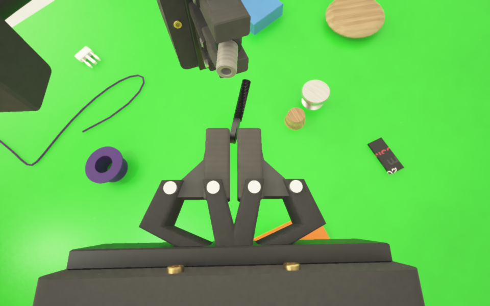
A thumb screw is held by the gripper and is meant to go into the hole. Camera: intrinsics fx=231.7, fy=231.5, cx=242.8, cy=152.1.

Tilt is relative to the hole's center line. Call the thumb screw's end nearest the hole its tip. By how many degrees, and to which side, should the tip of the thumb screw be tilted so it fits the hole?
10° to the left
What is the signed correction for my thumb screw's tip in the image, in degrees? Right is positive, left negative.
-10°
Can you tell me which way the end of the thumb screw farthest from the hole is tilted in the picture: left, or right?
Left
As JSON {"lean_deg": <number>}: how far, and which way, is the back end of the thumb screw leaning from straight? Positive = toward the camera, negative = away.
{"lean_deg": -12}
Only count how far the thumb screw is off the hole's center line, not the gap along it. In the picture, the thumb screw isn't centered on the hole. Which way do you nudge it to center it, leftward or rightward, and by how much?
Leftward, 9.0 mm
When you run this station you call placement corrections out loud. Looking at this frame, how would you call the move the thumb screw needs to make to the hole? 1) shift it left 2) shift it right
1
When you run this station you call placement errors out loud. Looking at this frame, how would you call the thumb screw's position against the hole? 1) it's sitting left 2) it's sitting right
2
